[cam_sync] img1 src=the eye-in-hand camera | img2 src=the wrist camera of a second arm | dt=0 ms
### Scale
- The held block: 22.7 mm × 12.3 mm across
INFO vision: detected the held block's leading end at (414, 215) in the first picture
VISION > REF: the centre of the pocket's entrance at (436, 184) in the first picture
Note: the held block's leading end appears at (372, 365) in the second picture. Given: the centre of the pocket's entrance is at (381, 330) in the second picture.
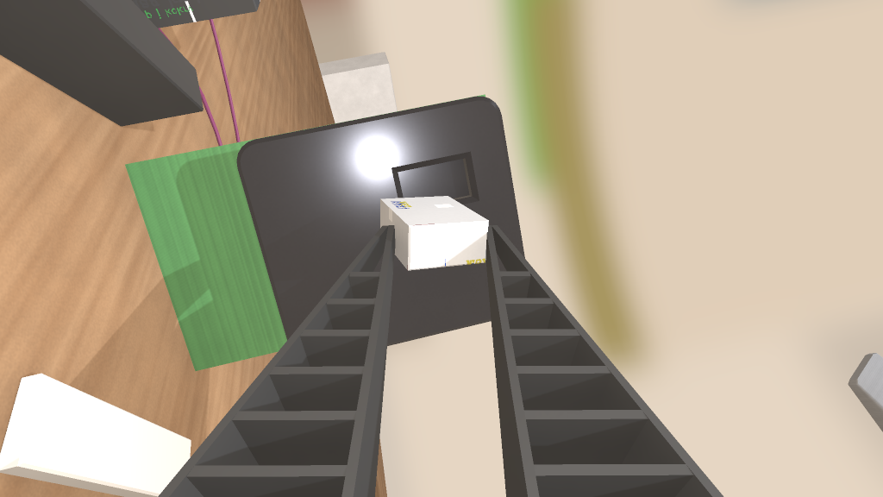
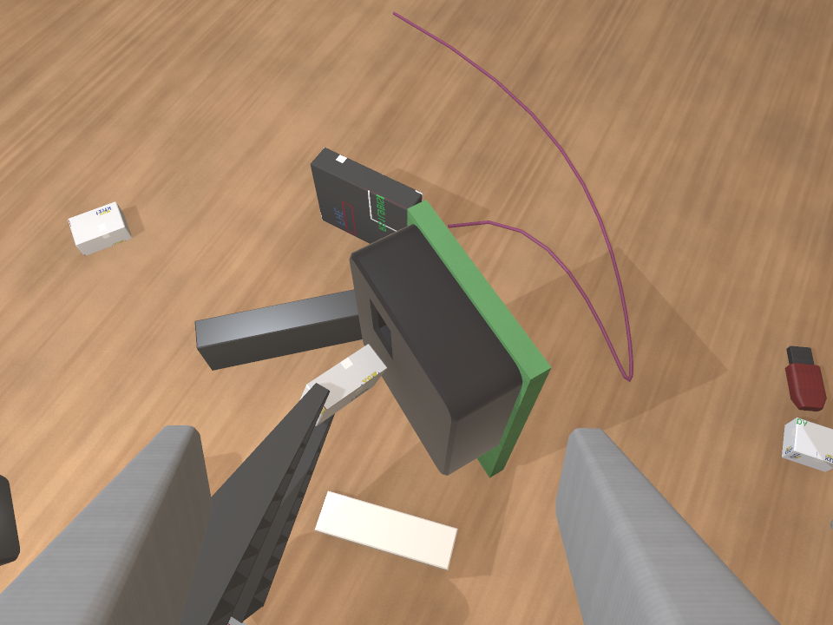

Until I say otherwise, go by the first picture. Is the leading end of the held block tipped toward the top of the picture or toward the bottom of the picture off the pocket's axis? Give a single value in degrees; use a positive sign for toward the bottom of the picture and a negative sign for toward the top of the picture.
-8
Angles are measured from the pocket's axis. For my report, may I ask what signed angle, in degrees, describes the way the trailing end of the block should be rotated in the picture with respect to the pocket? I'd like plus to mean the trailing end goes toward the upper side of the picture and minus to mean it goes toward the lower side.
+8°
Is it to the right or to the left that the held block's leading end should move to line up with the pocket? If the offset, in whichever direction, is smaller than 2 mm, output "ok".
Right
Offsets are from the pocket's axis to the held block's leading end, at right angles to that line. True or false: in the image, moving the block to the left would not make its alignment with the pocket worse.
False
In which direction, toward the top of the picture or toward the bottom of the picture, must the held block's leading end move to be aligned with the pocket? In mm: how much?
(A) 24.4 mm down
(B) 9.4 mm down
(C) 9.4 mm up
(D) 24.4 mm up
C
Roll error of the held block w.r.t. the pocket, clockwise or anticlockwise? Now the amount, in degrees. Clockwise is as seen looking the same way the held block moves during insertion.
Clockwise, 12 deg
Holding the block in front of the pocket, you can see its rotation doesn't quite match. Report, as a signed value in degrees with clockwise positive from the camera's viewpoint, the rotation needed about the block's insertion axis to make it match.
-12 degrees
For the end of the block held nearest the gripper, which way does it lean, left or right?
right
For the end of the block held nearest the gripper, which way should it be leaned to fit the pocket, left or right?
left
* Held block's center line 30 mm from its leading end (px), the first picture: (447, 244)
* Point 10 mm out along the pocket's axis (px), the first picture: (440, 186)
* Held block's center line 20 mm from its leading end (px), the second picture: (333, 391)
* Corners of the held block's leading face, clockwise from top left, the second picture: (369, 344), (386, 366), (374, 384), (358, 363)
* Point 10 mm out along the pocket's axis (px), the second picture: (360, 341)
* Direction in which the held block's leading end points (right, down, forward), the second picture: [0.73, -0.48, 0.48]
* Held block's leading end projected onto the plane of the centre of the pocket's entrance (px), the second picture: (391, 354)
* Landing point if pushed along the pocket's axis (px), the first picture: (412, 212)
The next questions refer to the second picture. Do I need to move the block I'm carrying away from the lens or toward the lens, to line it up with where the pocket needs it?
I need to move it toward the lens.
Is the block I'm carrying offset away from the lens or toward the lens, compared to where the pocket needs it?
It's offset away from the lens.
